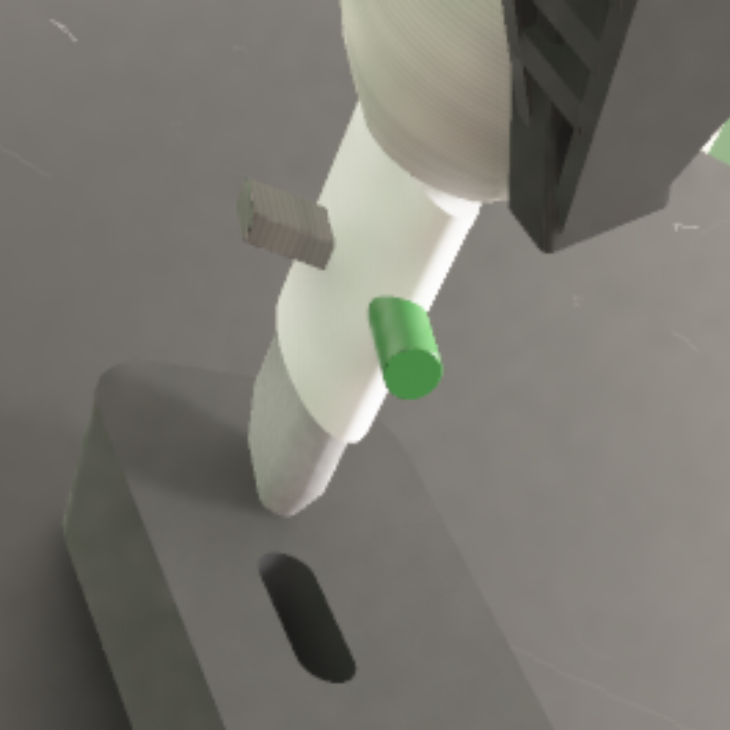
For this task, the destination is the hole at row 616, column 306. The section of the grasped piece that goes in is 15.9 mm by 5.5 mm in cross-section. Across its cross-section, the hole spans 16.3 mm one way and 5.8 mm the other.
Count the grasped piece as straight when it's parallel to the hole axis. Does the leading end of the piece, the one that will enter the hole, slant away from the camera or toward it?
away
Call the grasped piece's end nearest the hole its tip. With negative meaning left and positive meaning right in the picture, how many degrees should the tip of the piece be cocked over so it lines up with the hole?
3°
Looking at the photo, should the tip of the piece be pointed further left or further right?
It should be pointed further right.
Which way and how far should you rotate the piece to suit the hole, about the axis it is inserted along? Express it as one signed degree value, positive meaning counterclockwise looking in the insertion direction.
+10°
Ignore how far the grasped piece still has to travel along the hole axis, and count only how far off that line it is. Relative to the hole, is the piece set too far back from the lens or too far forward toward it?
Too far back from the lens, 17.2 mm.
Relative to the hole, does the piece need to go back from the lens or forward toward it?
Forward toward the lens, 17.2 mm.
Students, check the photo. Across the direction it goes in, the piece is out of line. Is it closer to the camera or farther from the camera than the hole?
Farther
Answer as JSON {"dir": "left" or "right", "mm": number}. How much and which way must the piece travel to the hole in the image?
{"dir": "right", "mm": 7.7}
